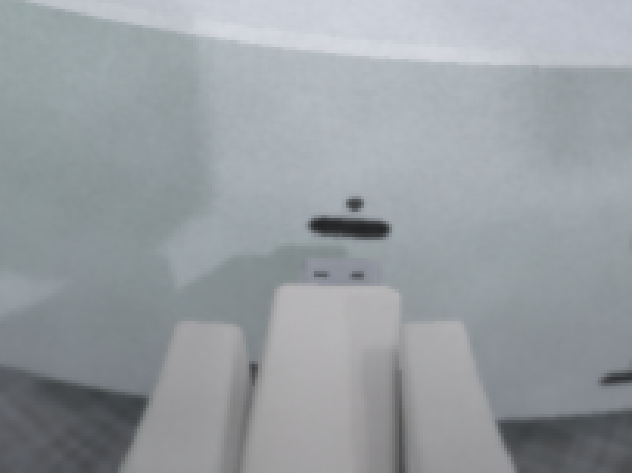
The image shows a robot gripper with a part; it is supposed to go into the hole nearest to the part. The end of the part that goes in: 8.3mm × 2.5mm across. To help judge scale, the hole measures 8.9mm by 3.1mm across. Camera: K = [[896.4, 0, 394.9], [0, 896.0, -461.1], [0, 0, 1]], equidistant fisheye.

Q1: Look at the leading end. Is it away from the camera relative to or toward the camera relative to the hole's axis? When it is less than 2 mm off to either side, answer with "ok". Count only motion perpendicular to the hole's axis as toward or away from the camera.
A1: ok
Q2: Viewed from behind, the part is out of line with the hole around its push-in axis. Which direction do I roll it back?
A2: Clockwise
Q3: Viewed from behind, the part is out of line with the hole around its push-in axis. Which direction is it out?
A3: Counterclockwise
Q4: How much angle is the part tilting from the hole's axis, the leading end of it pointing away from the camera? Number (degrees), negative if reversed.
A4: 11
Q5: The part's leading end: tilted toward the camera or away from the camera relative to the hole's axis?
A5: away
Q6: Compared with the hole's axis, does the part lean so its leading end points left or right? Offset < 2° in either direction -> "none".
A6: right
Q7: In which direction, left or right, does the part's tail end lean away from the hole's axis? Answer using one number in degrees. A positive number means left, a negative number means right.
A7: 4
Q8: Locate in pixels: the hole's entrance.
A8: (350, 227)
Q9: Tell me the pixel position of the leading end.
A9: (341, 265)
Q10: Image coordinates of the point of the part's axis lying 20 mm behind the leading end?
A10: (328, 388)
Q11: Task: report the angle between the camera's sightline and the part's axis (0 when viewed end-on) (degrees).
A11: 38
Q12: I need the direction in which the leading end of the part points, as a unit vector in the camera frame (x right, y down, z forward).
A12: [0.01, 0.14, 0.99]
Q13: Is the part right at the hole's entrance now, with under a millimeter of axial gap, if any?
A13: no
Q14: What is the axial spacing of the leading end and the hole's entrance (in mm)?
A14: 6.8
